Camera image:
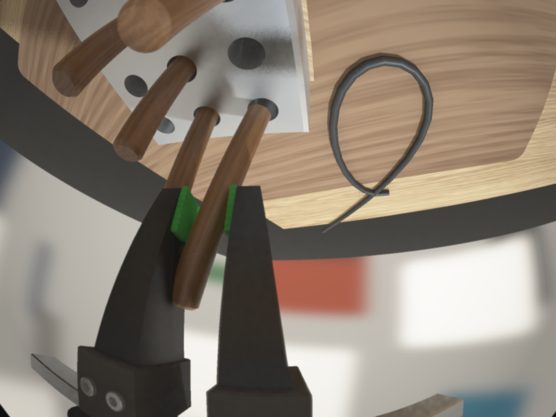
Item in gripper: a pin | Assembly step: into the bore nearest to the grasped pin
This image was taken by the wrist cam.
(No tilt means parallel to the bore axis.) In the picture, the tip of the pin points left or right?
right

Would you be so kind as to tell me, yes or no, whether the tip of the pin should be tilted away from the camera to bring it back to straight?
Yes

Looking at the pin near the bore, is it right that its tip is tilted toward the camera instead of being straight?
Yes

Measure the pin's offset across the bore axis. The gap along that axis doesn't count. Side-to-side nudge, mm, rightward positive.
0.9 mm
